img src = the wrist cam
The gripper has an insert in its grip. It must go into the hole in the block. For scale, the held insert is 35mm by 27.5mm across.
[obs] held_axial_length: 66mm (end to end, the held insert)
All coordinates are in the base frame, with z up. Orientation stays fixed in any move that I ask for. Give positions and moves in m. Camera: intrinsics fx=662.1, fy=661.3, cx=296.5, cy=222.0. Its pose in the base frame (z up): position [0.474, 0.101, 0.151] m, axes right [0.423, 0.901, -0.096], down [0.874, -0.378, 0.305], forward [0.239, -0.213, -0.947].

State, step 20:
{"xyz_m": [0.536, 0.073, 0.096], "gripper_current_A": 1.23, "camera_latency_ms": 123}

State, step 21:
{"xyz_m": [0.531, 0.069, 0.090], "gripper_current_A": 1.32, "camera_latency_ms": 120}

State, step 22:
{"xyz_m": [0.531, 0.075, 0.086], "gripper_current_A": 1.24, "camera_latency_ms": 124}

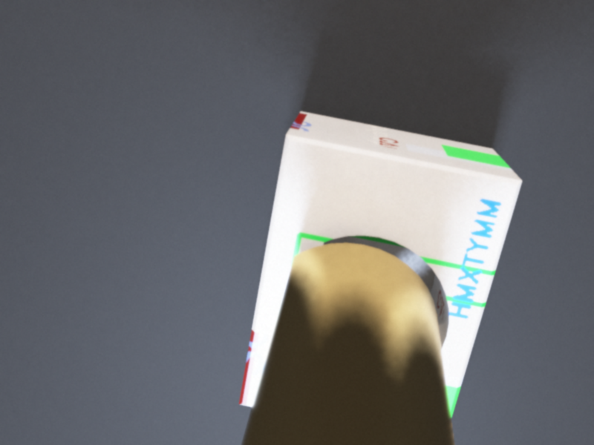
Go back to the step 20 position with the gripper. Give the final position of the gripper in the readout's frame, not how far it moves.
[0.536, 0.073, 0.096]

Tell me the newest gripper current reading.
1.24 A

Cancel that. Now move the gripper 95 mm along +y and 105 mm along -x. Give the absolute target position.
[0.426, 0.170, 0.086]

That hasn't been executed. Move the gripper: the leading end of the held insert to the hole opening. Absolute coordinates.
[0.532, 0.077, 0.083]
